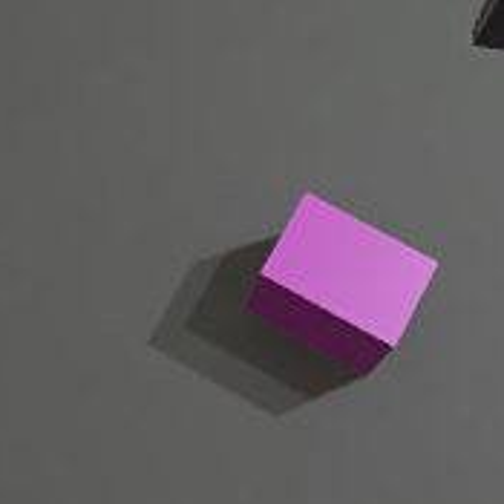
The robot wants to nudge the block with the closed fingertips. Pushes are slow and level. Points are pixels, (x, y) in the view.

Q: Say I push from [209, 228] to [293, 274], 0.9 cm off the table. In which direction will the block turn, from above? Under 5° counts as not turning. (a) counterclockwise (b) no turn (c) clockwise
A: b
